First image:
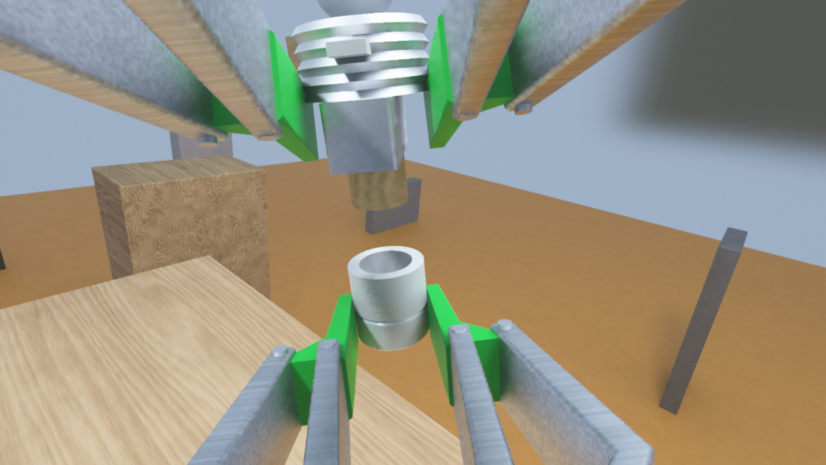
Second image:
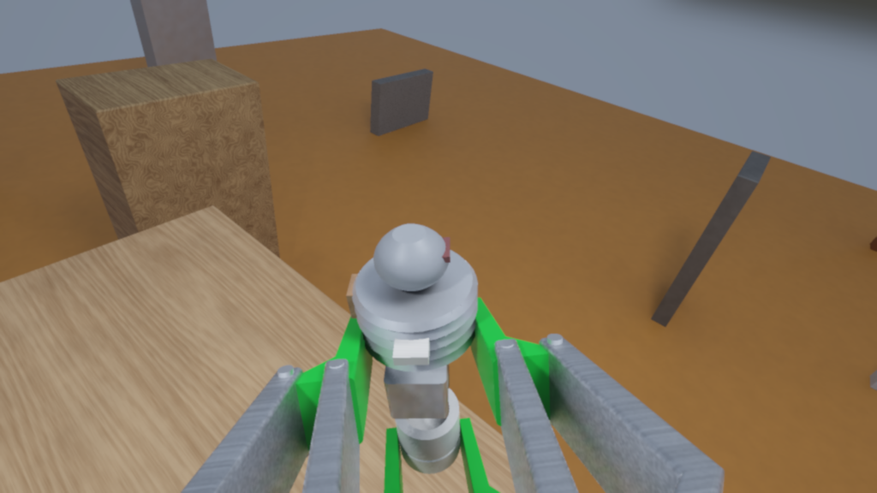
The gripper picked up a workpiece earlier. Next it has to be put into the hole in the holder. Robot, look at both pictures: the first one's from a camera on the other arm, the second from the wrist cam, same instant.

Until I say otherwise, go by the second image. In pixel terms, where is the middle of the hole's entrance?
(426, 408)

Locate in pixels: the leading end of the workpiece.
(425, 383)

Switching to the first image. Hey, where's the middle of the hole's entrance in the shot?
(385, 261)

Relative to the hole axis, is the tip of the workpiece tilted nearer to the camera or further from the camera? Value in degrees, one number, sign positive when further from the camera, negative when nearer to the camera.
0

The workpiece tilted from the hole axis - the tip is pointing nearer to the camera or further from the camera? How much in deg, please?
0 deg

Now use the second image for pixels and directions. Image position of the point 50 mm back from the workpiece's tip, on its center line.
(416, 302)

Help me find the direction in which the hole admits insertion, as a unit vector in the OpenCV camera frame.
[0.06, 0.80, 0.60]

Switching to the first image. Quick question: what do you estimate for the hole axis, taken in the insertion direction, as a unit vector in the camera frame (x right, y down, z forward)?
[0.09, 0.94, 0.34]

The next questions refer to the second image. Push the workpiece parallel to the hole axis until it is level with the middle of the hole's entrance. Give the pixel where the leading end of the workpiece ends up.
(428, 417)

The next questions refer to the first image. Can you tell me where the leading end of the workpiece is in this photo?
(380, 202)

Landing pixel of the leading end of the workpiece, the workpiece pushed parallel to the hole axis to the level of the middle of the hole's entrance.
(387, 266)

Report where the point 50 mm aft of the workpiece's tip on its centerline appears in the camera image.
(363, 61)

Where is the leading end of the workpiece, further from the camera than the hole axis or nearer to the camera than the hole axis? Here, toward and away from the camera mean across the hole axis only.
nearer
